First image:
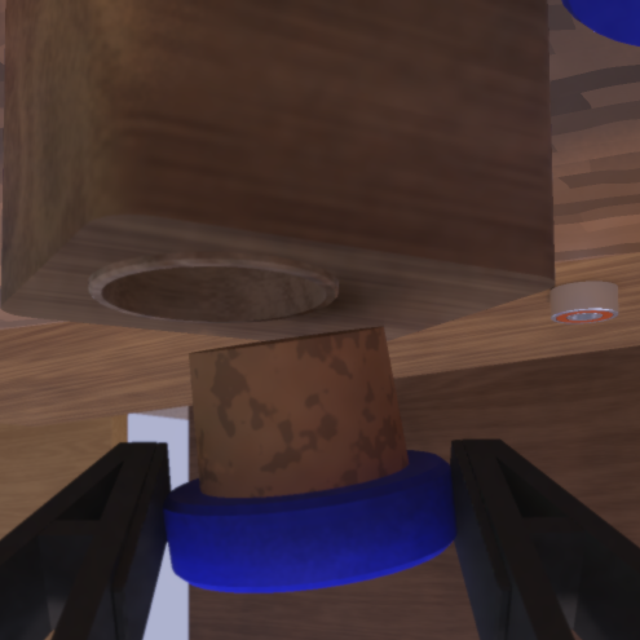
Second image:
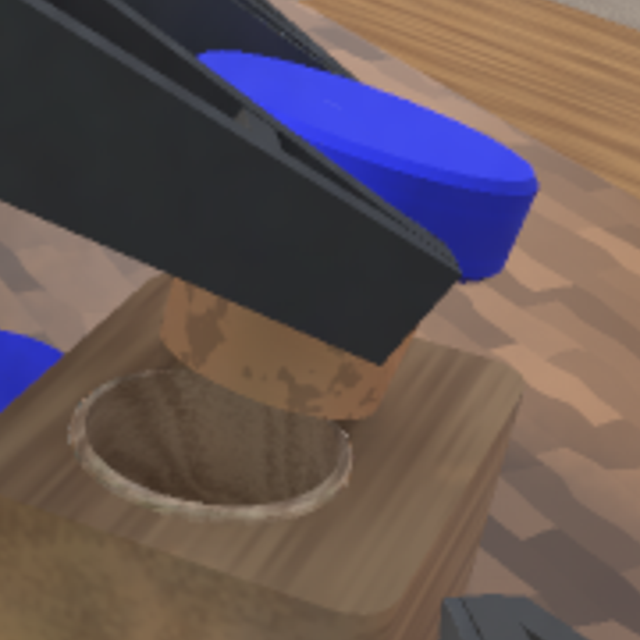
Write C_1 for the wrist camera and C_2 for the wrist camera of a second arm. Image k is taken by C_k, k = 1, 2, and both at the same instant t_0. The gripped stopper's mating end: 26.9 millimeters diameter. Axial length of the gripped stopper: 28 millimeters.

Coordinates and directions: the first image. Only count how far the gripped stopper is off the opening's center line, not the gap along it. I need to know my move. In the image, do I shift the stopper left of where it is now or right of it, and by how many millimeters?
Left of it, 8.9 mm
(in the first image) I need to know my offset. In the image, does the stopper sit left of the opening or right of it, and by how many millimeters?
Right of it, 8.9 mm
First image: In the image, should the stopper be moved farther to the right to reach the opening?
No
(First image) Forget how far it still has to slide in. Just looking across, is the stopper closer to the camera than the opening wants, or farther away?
farther away
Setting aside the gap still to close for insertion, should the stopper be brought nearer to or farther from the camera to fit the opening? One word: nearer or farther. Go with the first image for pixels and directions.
nearer
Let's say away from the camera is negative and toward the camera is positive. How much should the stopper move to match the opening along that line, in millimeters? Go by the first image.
+6.3 mm
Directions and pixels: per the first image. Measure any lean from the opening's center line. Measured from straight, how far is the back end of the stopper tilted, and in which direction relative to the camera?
12°, away from the camera
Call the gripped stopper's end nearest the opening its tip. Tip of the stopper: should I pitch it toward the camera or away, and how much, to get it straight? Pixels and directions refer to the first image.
Away, 12°
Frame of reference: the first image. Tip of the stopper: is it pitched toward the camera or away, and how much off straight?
Toward, 12°
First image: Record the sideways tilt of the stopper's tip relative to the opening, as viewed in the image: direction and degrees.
Left, 8°
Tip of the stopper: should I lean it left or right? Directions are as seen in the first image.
Right.
